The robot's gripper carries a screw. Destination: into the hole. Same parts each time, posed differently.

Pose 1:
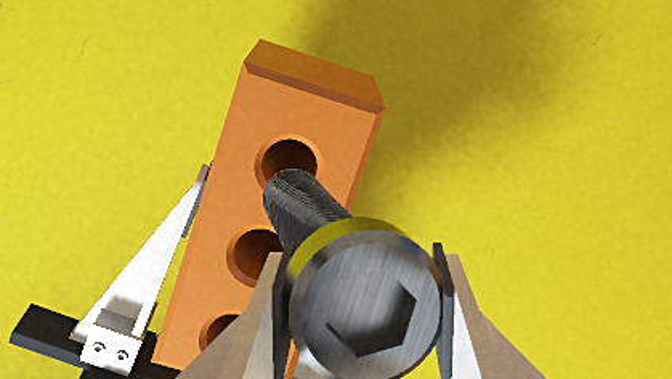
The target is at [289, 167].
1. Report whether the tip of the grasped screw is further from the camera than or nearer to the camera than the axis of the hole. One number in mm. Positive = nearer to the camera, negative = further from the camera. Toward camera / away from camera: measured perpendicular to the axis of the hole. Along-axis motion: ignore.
-1.2
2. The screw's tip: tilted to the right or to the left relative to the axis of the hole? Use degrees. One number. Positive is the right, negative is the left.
-9
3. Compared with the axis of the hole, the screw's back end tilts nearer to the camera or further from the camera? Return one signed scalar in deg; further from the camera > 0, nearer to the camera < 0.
-7
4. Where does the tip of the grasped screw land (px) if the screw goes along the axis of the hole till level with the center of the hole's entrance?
[295, 172]
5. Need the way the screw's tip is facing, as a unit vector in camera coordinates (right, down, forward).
[-0.21, -0.12, 0.97]
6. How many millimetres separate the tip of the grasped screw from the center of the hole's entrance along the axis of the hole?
24.1 mm

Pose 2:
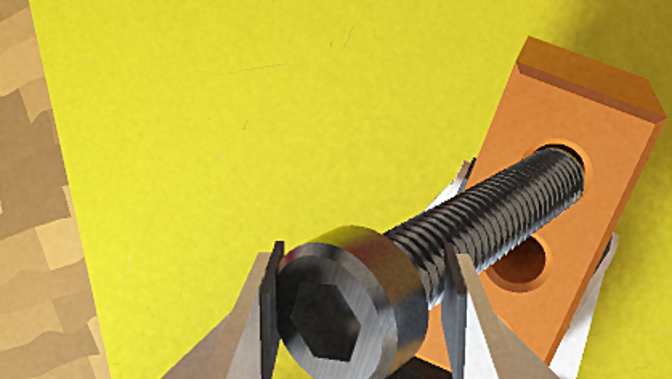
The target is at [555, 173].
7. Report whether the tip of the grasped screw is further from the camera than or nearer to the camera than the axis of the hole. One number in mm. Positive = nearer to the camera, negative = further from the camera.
6.9
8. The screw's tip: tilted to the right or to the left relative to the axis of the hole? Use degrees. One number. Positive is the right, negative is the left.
21
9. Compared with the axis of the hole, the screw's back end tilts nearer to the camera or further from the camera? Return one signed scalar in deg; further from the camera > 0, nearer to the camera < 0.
1
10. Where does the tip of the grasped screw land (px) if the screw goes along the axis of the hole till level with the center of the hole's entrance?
[557, 149]
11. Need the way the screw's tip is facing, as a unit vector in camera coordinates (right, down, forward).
[0.58, -0.21, 0.79]
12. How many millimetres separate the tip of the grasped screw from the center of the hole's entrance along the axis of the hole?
28.1 mm

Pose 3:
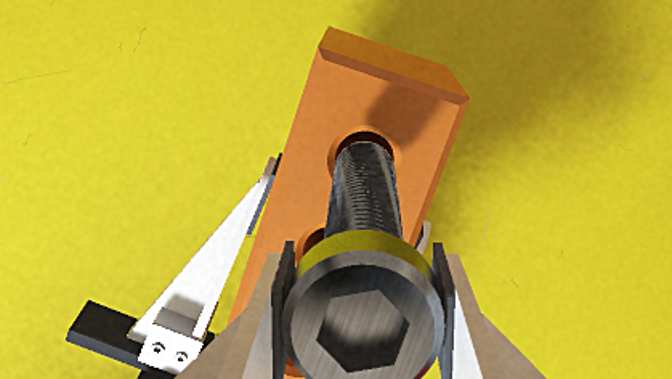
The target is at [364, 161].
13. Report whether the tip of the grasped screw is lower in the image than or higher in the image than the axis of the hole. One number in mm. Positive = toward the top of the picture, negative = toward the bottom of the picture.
0.0
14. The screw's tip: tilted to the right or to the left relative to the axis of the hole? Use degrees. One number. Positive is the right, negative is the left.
0
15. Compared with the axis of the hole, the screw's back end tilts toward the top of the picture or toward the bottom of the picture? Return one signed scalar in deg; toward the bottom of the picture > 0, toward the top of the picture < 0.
0
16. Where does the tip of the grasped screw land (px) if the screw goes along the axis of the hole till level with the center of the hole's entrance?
[364, 161]
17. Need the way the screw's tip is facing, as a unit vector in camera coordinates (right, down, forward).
[0.01, -0.23, 0.97]
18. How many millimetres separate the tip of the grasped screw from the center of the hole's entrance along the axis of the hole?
Unclear from nearly end-on: roughly 0 to 15 mm. A side view would help.

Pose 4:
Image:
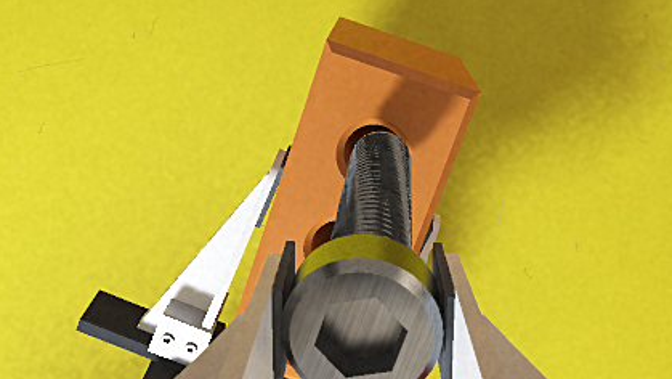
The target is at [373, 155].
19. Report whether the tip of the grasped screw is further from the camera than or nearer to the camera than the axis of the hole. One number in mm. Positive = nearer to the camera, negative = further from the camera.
0.9
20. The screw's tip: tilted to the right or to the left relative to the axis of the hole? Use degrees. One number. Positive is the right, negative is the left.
1
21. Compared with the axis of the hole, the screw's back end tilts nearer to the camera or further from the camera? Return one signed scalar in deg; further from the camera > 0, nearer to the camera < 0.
1
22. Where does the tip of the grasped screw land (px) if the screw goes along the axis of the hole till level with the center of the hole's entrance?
[381, 152]
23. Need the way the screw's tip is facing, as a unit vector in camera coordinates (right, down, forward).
[0.06, -0.27, 0.96]
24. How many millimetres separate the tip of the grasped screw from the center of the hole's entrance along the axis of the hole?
6.1 mm

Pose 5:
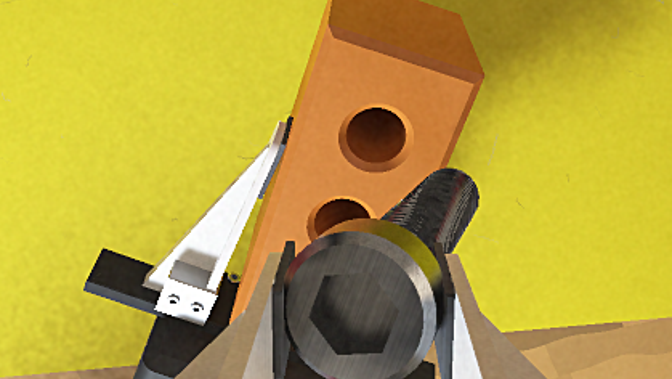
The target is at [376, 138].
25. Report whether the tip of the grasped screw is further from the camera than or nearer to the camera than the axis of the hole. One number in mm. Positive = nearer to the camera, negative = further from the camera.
-14.0
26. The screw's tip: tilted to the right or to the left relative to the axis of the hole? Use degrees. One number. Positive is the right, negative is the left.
13
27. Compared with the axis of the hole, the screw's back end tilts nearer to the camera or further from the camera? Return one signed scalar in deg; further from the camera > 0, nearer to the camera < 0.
-18
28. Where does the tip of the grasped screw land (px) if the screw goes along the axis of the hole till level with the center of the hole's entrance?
[446, 177]
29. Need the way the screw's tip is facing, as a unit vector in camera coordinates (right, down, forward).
[0.27, -0.13, 0.95]
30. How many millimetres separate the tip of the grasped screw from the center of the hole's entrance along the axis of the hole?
11.0 mm

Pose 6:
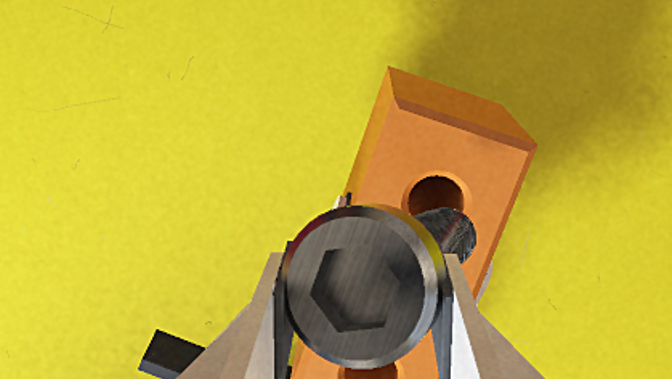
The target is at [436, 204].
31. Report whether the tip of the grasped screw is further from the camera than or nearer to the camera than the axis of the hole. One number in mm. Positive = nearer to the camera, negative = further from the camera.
-2.8
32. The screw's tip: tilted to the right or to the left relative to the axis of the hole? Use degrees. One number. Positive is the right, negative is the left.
10
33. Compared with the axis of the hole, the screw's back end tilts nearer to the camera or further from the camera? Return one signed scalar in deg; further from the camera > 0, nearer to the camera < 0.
-18
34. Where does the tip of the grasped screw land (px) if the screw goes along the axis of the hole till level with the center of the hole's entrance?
[440, 213]
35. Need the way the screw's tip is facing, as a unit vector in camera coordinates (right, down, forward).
[0.26, 0.03, 0.97]
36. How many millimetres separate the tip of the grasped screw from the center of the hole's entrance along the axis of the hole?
19.3 mm

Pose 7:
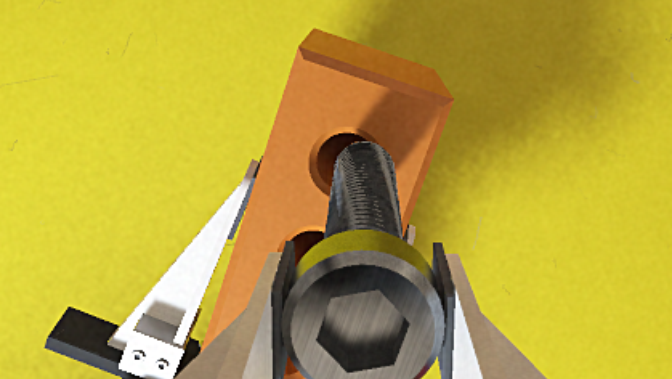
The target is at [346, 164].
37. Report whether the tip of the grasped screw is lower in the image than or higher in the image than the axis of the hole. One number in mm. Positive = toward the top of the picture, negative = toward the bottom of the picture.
-0.5
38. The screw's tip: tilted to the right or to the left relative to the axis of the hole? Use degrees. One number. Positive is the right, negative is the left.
0
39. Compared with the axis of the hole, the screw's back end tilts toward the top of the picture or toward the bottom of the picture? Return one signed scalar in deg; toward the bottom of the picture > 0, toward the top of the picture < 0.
1
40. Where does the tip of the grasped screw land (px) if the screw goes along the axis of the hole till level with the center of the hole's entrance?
[364, 166]
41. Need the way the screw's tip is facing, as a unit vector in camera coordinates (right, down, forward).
[0.01, -0.23, 0.97]
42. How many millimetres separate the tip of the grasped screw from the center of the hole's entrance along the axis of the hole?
Unclear from nearly end-on: roughly 0 to 10 mm. A side view would help.
